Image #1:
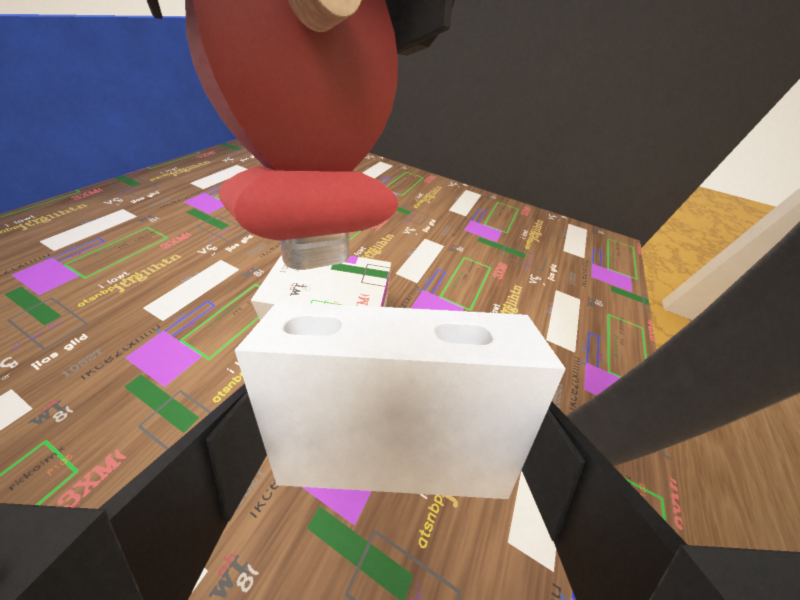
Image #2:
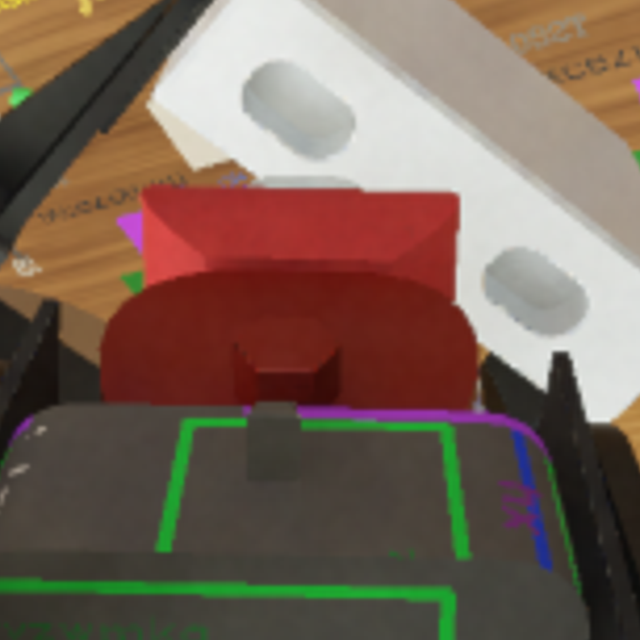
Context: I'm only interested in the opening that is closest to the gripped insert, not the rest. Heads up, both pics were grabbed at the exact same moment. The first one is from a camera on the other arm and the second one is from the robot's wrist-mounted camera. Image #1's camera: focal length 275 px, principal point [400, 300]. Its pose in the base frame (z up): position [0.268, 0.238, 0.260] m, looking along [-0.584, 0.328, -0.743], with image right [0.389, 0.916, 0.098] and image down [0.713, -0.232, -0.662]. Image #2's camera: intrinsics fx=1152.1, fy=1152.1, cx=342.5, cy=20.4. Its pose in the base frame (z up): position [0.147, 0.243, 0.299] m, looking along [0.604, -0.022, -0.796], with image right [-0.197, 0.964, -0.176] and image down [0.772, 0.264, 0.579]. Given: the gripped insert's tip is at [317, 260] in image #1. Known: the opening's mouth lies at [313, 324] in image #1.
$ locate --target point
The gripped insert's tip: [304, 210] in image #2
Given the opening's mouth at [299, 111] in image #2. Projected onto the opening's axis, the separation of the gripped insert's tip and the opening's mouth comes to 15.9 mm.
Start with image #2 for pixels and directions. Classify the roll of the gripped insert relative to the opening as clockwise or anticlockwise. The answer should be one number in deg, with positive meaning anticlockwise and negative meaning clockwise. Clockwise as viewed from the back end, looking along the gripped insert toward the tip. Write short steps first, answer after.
Across its tip, its midline runs from [241, 209] to [368, 211]
Matched to the opening, that would run from [254, 173] to [353, 246]
So it's rolled about 38° anticlockwise
Answer: 38
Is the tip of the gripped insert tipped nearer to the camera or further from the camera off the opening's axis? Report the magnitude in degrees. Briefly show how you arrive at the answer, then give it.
If it were straight, the gripped insert would be seen about 28° from end-on
It's seen about 28° from end-on
Its back end leans 28 - 28 = 0°
Answer: 0 deg
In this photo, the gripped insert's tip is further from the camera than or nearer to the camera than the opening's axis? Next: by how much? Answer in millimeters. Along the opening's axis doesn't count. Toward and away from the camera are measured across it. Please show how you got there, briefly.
Image #2: tip at [304, 210], opening at [299, 111]
Image #1: tip at [317, 260], opening at [313, 324]
Let g be the gap along the axis, d the offset away from image #2's camera, and s the offset to the right in image #2
s ≈ 1.7 mm
In image #2 it looks 9.0 mm out along the axis: 0.39 g + 0.92 d - 0.02 s = 9.0
In image #1 it looks 11.9 mm out along the axis: 0.84 g - 0.53 d + 0.11 s = 11.9
Solving: g = 15.9 mm, d = 3.1 mm
Answer: Further, 3.1 mm
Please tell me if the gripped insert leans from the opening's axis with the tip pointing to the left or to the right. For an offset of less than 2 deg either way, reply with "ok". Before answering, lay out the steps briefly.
Tip at [304, 210]
30 mm back along its center line: [289, 422]
If it were straight, that would be at [282, 419]
The difference has a component of 7.4 px to the right
At about 14.84 px/mm, that's 7.4 / 14.84 = 0.5 mm
Its back end leans asin(0.5 / 30) = 1° that way, so its tip points to the left
Answer: ok
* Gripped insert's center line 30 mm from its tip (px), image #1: [299, 55]
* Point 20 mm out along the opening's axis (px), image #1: [301, 236]
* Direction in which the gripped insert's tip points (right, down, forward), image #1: [-0.06, 0.88, 0.47]
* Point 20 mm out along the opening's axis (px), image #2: [286, 199]
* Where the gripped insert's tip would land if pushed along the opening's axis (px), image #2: [312, 139]
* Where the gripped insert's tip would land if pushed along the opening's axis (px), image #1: [325, 329]
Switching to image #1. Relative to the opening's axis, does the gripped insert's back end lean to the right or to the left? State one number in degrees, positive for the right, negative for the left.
1
